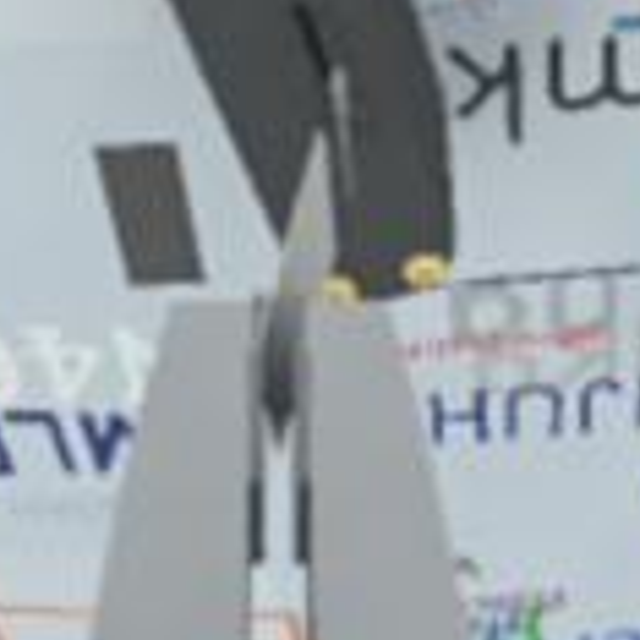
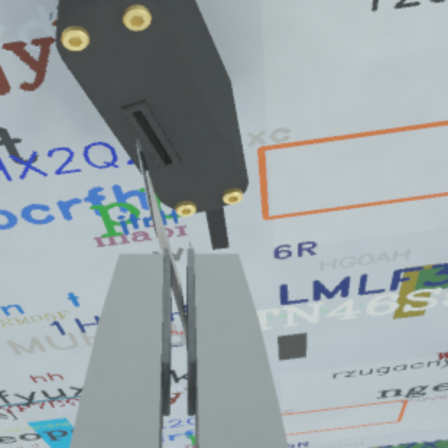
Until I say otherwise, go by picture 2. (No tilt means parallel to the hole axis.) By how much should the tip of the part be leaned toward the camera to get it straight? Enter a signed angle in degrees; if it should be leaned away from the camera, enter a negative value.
11°
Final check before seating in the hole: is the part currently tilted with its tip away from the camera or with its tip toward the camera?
It is tilted with its tip 11° away from the camera.
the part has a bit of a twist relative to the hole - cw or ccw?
cw
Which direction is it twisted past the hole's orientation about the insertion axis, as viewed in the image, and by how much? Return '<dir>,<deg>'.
clockwise,16
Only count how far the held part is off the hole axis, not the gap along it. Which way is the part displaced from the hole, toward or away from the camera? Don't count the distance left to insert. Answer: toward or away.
toward
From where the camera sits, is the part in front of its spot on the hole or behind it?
in front
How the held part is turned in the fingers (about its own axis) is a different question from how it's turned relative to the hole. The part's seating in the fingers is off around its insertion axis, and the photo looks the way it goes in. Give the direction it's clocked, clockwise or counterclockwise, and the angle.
counterclockwise, 6°
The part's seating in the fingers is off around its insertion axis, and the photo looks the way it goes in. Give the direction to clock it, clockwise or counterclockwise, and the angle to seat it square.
clockwise, 6°
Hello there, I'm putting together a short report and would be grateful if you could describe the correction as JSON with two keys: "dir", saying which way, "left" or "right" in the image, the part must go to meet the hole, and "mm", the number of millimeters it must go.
{"dir": "right", "mm": 2.6}
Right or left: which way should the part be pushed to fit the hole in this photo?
It should be pushed to the right.
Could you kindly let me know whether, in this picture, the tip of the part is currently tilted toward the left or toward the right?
The tip is tilted toward the left.
